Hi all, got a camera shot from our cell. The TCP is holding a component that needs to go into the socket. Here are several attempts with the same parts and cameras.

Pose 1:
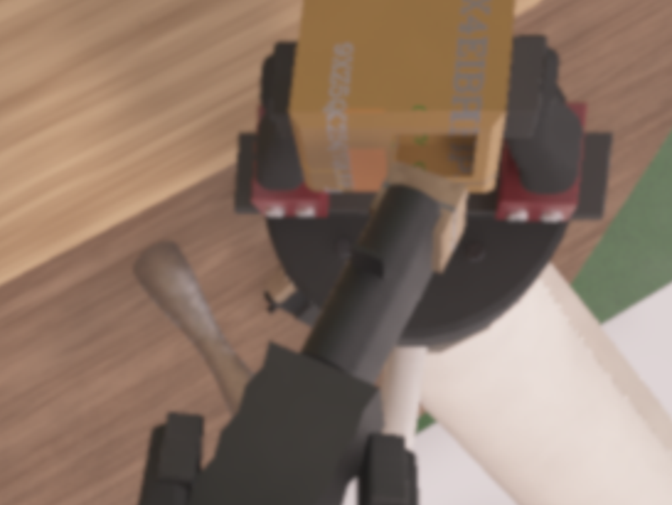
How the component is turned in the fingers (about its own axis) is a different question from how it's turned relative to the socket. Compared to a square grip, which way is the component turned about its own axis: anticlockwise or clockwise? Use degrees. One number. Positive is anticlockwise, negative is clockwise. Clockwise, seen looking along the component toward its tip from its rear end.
+13.6

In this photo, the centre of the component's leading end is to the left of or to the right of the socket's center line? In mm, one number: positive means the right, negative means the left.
+0.1

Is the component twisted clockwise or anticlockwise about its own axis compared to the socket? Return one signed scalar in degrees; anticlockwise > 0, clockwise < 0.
+1.1

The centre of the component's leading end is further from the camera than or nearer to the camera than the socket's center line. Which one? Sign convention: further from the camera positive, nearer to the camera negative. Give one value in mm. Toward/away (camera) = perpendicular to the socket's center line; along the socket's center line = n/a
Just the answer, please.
-4.7

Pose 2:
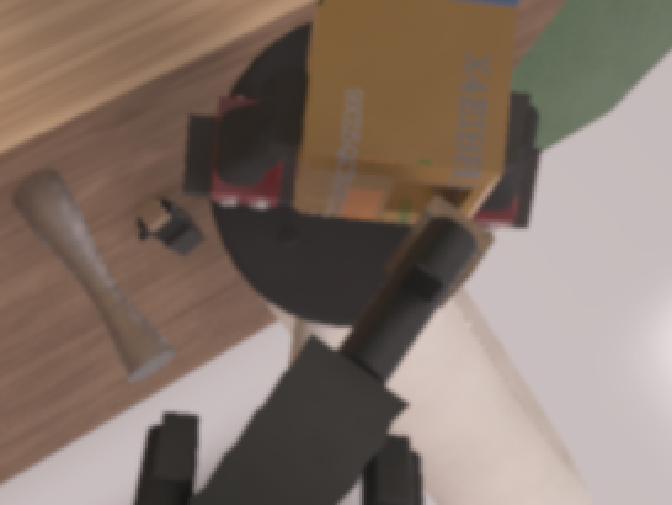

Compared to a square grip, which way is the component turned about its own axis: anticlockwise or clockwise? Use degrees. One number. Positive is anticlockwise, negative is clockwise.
-10.2

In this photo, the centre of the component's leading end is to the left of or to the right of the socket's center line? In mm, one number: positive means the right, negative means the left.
+5.3

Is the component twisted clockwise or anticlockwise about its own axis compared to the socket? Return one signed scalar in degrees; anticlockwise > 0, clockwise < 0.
-6.0

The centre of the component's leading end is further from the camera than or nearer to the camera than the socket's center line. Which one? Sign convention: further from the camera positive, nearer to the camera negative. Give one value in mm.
-7.7

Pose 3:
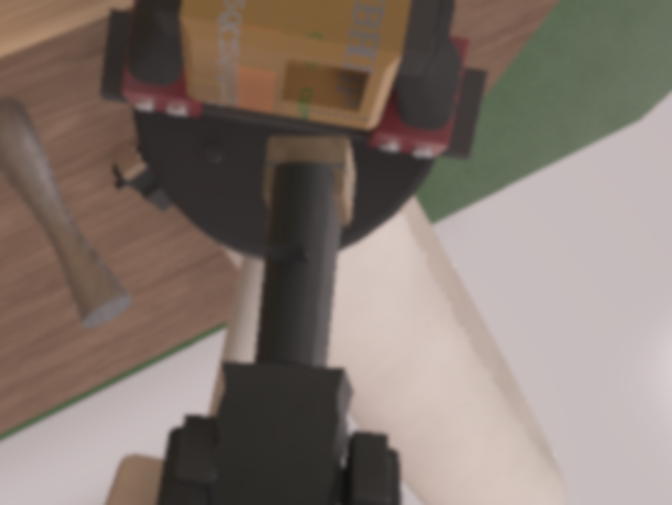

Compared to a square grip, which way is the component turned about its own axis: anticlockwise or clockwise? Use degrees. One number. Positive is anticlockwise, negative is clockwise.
+11.9

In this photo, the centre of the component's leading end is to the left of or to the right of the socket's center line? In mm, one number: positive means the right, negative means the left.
+0.1

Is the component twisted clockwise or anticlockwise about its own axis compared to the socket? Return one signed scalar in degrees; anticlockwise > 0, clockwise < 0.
+11.9

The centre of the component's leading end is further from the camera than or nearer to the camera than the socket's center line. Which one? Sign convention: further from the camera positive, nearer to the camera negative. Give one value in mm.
-3.3

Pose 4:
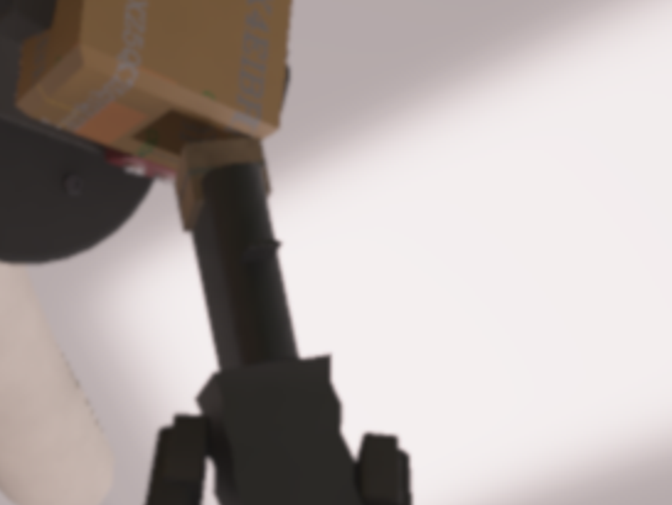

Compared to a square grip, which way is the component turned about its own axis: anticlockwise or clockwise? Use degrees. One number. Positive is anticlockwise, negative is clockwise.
-11.2

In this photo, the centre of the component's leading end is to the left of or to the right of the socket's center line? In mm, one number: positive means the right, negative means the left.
+5.2

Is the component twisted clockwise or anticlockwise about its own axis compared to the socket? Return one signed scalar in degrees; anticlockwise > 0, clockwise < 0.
+23.0

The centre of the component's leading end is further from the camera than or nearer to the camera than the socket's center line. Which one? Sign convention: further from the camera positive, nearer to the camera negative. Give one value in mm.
+0.9

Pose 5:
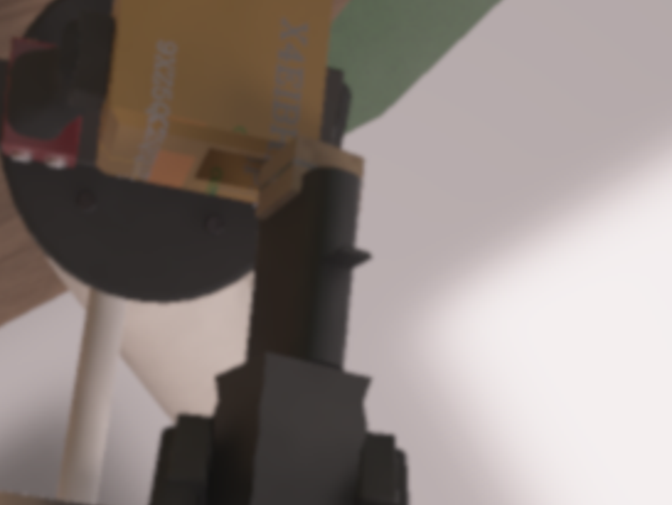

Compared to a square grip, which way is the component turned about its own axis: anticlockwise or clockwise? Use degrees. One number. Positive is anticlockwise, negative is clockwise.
-24.5

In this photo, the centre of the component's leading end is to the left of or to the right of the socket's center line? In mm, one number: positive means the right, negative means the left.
+12.9

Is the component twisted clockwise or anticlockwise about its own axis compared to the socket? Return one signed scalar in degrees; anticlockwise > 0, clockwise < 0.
-10.7

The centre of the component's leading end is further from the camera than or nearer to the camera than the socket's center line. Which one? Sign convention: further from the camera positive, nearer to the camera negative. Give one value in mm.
-9.1

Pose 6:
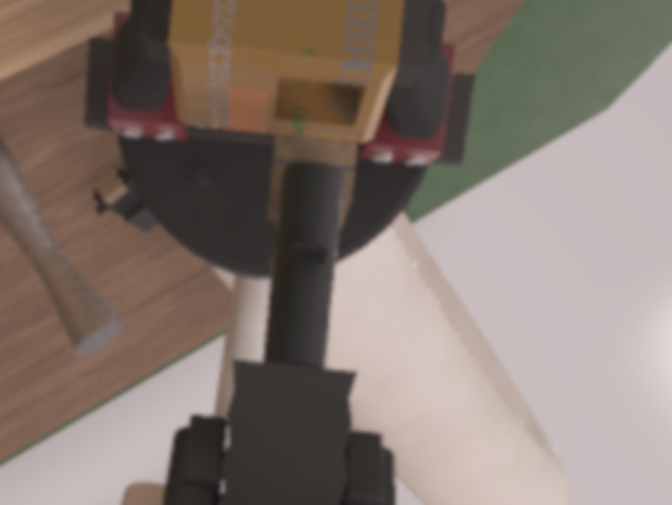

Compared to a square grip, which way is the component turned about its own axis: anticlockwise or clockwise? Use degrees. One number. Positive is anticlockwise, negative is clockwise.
0.0

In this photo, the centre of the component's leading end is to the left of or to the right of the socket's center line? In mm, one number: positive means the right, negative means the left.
0.0

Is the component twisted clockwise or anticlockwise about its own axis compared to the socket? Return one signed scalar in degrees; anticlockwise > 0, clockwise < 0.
0.0

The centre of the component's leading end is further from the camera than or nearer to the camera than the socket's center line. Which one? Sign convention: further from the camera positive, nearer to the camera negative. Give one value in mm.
0.0
